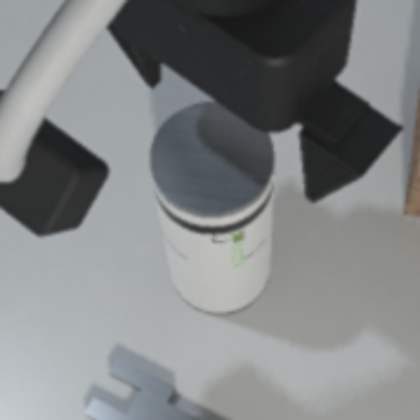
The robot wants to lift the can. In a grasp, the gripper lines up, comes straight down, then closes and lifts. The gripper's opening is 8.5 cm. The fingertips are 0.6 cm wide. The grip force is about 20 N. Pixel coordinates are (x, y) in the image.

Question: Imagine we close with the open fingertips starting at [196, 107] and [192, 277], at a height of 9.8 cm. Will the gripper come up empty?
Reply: No
